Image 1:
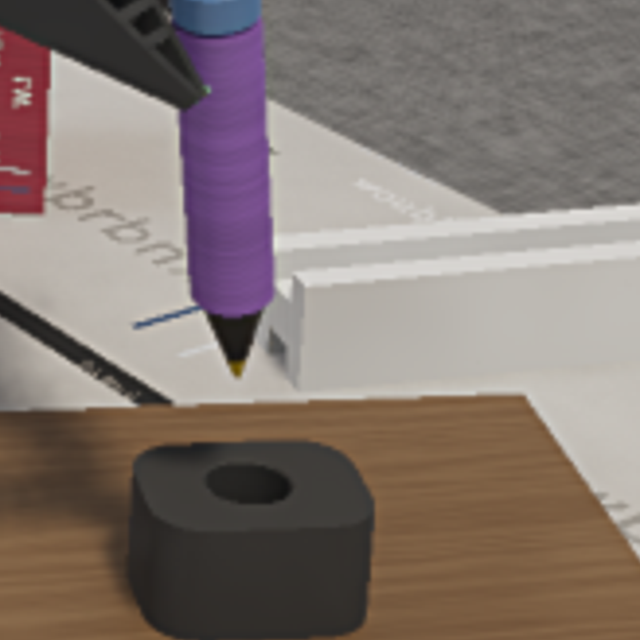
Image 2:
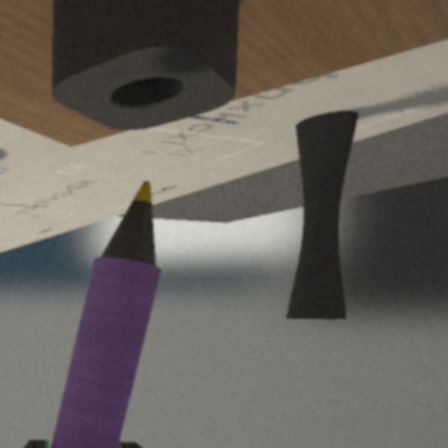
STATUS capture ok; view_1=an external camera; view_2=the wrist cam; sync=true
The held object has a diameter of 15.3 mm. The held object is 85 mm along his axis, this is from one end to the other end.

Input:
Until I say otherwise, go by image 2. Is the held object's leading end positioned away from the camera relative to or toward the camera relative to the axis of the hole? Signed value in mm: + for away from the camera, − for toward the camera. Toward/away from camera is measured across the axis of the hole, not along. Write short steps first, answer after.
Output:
Image 2: leading end at (147, 181), hole at (146, 94)
Image 1: leading end at (237, 375), hole at (247, 481)
Let g be the gap along the axis, d the offset away from image 2's camera, and s the offset to the right in image 2
s ≈ 0.7 mm
In image 2 it looks 18.0 mm out along the axis: 0.93 g + 0.37 d = 18.0
In image 1 it looks -3.1 mm across the axis (right is positive): 0.98 d + 0.18 s = -3.1
Solving: g = 20.7 mm, d = -3.3 mm
So: -3.3
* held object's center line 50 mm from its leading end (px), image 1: (224, 146)
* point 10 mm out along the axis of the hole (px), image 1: (250, 433)
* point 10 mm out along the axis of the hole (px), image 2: (145, 138)
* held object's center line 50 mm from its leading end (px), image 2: (96, 392)
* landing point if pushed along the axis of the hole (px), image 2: (149, 88)
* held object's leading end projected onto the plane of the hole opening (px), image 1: (231, 476)
